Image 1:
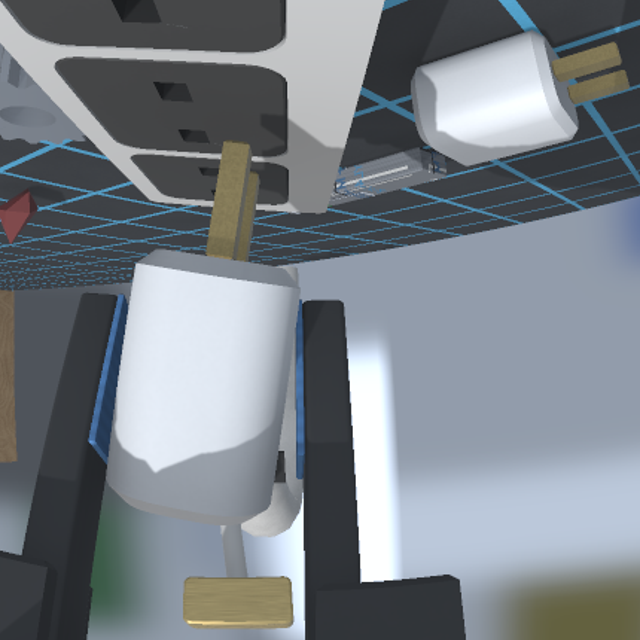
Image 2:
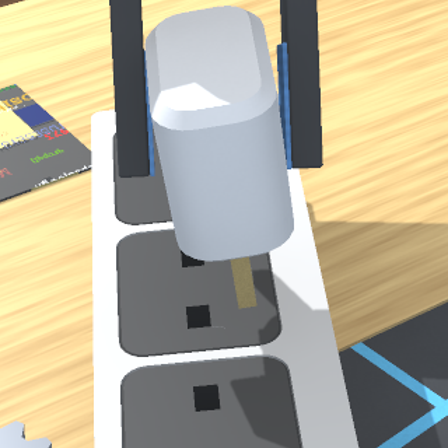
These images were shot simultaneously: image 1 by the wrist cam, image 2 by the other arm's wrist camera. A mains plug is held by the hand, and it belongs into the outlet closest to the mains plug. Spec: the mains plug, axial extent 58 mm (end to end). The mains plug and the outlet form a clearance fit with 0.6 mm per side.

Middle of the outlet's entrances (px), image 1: x=184, y=116
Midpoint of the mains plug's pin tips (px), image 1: x=244, y=161
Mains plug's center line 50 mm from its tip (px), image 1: x=203, y=443
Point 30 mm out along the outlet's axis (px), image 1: x=165, y=287
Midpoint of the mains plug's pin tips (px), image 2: x=242, y=266
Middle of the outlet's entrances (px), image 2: x=195, y=285
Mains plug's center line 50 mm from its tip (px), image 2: x=211, y=87
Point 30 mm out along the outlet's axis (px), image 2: x=184, y=180
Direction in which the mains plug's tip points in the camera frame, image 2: [0.18, 0.74, 0.65]
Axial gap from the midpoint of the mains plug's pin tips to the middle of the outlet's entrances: 7 mm
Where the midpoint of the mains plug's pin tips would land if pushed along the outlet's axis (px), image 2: x=243, y=288
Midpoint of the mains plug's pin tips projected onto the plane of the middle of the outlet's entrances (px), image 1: x=247, y=125
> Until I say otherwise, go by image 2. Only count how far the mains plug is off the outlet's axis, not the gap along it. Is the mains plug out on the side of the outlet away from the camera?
No
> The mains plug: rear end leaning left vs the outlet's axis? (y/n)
Yes
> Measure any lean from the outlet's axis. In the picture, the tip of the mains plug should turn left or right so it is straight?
left
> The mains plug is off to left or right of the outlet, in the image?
Right
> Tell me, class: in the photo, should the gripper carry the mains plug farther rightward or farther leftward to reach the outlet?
It should carry it farther leftward.
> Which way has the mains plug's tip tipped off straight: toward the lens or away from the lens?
Away from the lens, by 3.3°.
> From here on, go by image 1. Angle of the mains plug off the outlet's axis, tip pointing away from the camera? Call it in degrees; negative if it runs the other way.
-3.8
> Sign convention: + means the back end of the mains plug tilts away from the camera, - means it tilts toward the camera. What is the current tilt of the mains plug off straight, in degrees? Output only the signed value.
+3.8
